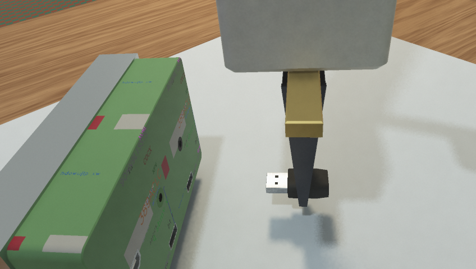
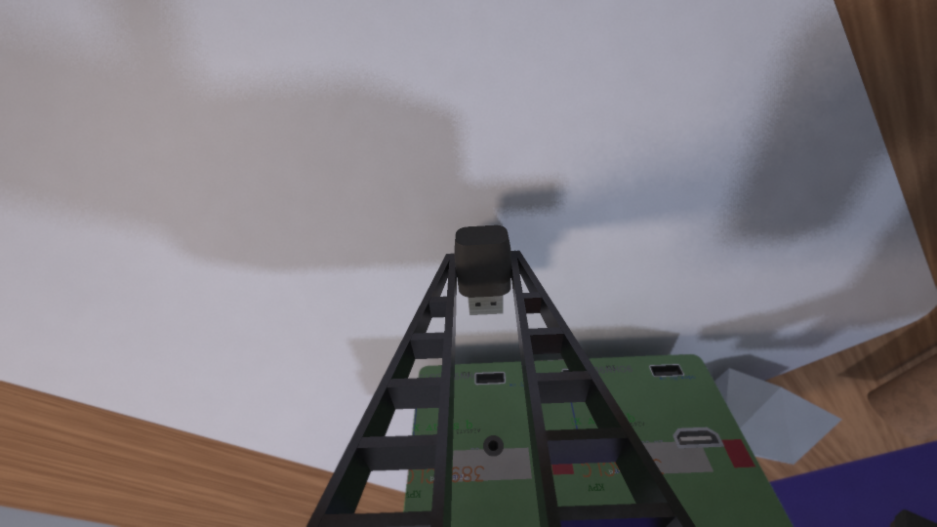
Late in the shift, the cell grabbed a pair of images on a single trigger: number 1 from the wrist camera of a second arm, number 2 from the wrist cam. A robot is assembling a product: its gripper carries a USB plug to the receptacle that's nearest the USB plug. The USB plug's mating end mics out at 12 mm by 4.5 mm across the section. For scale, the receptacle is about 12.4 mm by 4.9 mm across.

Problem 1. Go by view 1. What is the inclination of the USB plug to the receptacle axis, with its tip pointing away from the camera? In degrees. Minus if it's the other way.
-0.2
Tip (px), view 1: (266, 182)
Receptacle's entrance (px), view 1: (189, 181)
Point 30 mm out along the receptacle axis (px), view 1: (240, 182)
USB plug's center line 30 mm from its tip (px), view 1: (320, 183)
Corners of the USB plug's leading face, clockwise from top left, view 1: (266, 172), (267, 178), (266, 193), (265, 187)
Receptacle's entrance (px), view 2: (490, 378)
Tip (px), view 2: (486, 310)
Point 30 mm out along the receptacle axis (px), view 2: (487, 335)
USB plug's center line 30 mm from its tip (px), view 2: (482, 244)
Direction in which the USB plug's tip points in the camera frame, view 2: [0.06, 0.75, 0.66]
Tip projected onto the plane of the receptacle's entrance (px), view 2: (489, 378)
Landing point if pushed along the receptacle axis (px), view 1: (189, 181)
